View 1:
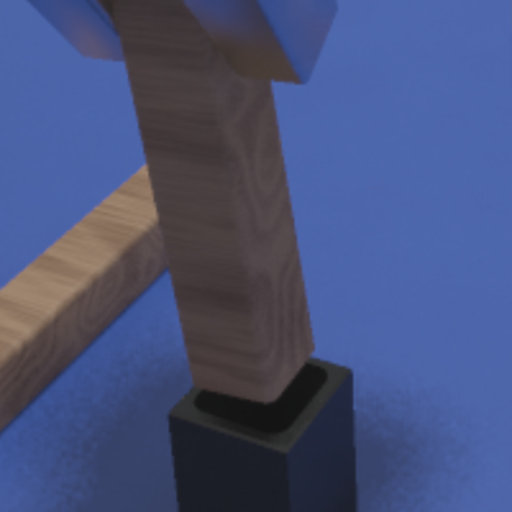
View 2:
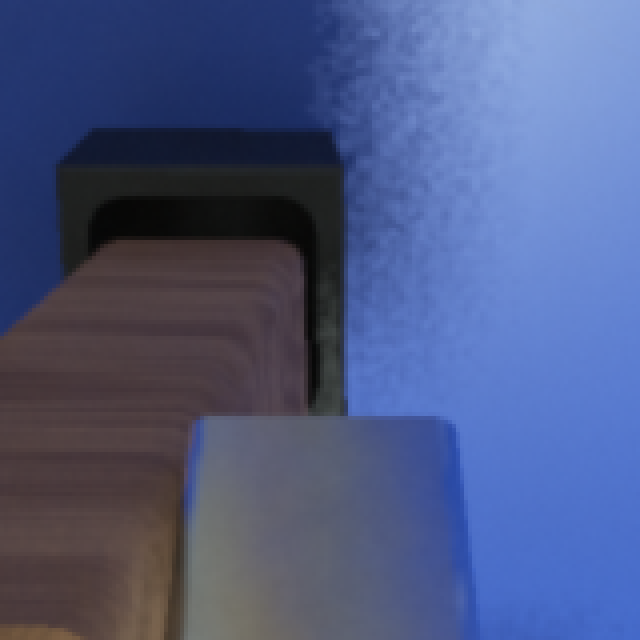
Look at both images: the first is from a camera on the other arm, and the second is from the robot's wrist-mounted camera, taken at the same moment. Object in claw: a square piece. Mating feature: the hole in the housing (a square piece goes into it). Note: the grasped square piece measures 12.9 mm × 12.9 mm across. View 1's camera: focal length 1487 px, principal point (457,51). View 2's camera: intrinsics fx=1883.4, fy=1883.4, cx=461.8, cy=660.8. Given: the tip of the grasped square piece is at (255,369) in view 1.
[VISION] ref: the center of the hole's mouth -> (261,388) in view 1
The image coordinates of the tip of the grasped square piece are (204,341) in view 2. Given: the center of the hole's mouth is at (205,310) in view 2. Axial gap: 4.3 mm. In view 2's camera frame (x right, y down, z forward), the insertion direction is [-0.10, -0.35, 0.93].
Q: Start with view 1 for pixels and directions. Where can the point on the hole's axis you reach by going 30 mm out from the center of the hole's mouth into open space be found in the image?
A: (248,206)

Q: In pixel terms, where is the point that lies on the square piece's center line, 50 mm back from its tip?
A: (193,37)

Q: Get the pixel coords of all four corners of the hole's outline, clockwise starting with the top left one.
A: (243,343), (334,371), (281,438), (186,406)

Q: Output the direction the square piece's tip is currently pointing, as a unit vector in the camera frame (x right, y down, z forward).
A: [0.09, 0.89, 0.44]

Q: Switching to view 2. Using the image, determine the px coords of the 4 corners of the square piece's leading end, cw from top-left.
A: (107,250), (291,250), (297,430), (120,430)

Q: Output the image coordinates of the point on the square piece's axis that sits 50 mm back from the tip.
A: (40,603)

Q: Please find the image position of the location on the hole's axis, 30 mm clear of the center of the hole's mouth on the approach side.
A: (188,414)

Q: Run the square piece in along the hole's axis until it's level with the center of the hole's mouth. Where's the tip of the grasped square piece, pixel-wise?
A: (206,329)

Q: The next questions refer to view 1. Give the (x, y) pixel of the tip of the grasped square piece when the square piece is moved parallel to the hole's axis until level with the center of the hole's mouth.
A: (257,394)

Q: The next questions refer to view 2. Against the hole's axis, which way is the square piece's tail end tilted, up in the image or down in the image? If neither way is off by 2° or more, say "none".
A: none

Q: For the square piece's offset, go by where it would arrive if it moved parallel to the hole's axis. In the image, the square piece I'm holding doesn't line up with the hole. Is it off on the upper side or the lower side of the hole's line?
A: lower

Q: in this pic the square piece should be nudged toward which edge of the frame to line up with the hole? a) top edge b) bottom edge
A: a

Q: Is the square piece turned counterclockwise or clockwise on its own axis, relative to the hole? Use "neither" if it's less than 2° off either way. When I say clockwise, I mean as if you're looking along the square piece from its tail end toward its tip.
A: neither

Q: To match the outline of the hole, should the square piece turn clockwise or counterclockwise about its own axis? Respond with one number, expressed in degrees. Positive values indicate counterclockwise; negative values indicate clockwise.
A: -1

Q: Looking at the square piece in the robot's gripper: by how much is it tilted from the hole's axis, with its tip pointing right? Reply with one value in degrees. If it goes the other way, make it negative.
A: 6

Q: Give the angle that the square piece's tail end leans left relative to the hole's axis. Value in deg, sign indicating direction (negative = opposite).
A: 6

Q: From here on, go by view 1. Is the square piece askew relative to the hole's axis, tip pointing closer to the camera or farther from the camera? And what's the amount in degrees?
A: Closer, 2°

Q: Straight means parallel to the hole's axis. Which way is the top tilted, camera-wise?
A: Away from the camera.
